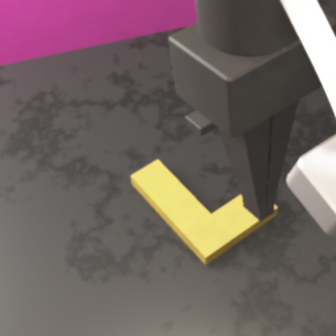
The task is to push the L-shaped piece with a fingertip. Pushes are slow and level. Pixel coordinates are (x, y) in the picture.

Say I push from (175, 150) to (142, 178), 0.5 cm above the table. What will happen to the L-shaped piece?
It slides, and turns counterclockwise by about 20° (seen from above).
